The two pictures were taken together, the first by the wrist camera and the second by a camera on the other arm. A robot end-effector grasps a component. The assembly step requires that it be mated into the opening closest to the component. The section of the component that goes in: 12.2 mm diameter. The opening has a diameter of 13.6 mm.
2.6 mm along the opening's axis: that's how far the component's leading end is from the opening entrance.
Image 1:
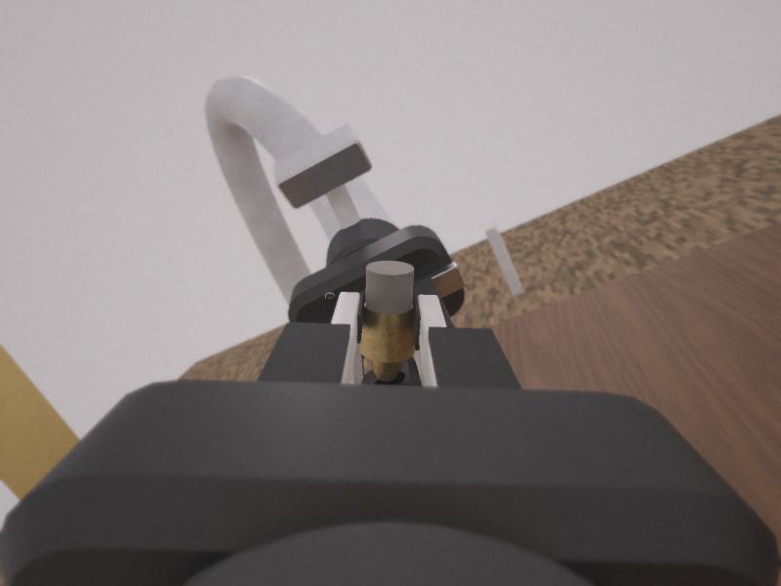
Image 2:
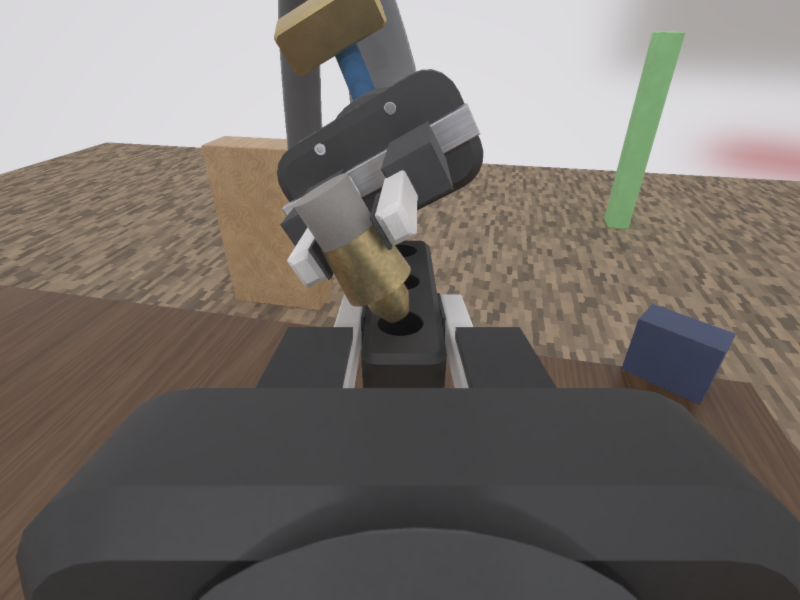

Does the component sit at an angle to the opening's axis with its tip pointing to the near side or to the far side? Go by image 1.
far side

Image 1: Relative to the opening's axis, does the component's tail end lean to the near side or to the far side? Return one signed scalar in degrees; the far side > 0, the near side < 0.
-9.2
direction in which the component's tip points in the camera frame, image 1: [-0.03, 0.94, 0.35]
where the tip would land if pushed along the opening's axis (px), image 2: [398, 322]
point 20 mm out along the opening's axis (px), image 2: [400, 261]
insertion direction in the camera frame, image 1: [0.45, 0.84, 0.30]

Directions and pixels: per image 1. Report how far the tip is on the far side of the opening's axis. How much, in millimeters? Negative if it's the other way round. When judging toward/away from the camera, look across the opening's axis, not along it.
-0.2

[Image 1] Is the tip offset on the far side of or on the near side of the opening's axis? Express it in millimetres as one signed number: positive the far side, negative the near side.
-0.2
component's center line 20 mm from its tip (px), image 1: [387, 327]
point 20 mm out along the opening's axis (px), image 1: [363, 338]
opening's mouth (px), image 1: [388, 382]
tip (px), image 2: [398, 314]

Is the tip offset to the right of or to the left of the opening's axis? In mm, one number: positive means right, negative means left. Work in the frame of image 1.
0.5
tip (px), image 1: [386, 376]
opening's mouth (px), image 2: [400, 322]
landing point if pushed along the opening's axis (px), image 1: [389, 381]
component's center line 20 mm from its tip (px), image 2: [364, 260]
